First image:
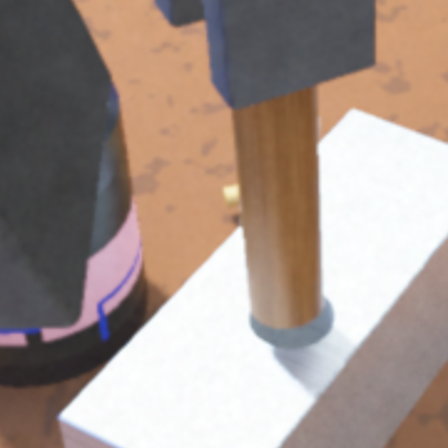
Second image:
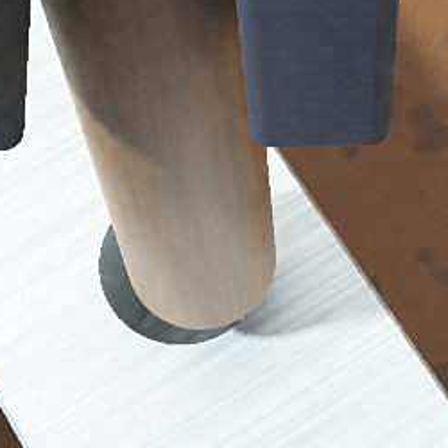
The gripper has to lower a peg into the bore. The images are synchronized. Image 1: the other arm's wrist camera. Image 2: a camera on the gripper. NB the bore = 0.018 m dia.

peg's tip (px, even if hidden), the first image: x=286, y=307
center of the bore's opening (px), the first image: x=291, y=316
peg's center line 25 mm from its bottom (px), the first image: x=281, y=214
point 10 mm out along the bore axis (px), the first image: x=289, y=281
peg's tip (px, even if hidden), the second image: x=202, y=262
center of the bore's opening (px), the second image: x=182, y=262
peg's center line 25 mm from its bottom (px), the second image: x=184, y=175
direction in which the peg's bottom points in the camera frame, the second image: [0.09, 0.45, 0.89]
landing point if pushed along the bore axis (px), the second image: x=206, y=281
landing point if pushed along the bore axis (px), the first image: x=288, y=328
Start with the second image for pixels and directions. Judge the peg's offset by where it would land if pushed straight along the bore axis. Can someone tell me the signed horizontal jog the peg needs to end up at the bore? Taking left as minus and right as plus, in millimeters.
-2 mm
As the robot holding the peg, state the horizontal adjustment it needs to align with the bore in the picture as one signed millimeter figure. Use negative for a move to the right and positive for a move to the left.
+2 mm
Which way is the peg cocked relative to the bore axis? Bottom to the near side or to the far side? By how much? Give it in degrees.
0°
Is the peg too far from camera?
No
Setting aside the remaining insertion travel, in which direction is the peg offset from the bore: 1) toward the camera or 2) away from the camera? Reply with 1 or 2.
1
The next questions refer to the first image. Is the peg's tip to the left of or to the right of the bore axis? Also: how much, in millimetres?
1 mm left
